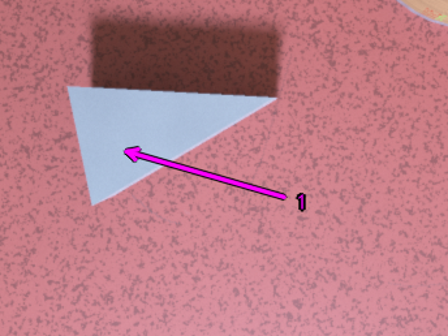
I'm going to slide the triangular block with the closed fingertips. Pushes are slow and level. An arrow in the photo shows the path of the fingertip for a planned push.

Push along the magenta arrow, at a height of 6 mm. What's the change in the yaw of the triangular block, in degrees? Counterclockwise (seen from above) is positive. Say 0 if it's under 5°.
-31
